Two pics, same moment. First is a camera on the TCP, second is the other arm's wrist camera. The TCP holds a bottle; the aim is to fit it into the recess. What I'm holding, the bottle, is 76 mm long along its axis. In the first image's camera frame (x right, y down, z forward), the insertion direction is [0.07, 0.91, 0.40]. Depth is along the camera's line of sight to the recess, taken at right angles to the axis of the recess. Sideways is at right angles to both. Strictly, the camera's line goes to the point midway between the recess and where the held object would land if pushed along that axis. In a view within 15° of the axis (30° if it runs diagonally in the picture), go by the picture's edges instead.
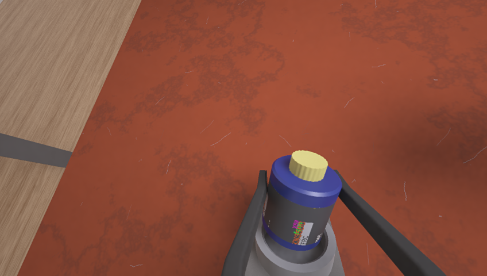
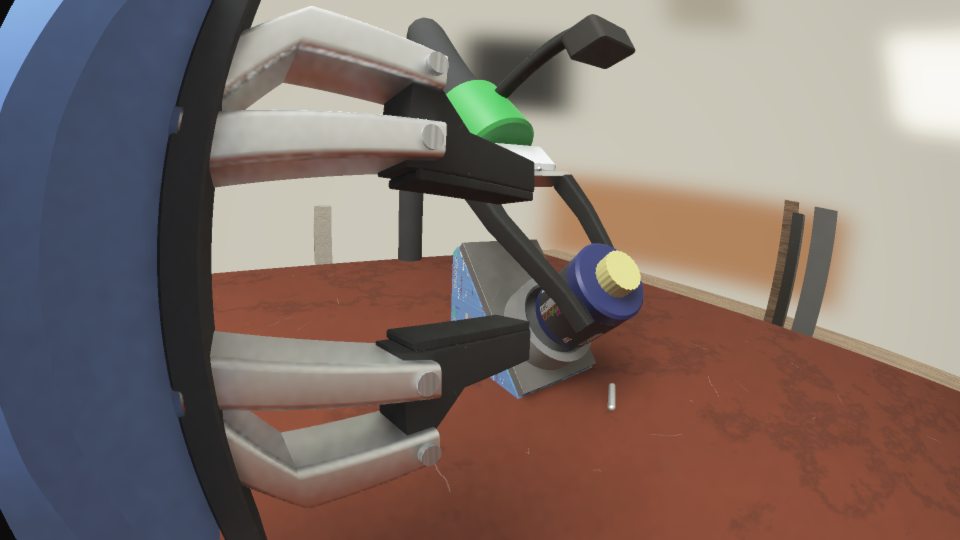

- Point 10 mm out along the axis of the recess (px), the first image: (293, 223)
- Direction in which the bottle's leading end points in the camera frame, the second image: [-0.32, 0.49, 0.81]
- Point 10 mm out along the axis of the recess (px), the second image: (565, 311)
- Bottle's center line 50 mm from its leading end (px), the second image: (601, 287)
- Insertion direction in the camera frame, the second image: [-0.45, 0.52, 0.72]
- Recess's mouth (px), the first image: (293, 231)
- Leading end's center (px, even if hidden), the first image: (290, 223)
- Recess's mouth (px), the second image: (557, 317)
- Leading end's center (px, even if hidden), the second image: (566, 314)

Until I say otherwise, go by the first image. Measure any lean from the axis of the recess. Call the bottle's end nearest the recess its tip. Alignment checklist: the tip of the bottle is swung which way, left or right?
left

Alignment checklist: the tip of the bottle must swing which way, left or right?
right

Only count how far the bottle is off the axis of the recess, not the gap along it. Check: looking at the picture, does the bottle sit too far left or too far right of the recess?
Too far left

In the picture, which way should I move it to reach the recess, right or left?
right
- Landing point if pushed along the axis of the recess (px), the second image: (561, 318)
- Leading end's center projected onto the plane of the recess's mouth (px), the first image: (290, 229)

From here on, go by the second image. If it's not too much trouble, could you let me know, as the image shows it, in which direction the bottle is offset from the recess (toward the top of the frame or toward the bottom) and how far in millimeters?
Toward the bottom of the frame, 2.7 mm

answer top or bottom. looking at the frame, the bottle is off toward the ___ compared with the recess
bottom

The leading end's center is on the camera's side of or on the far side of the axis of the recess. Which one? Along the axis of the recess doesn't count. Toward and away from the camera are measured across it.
Far side

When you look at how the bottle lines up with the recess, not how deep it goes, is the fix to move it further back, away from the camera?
No

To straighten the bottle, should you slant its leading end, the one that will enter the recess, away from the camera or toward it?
toward
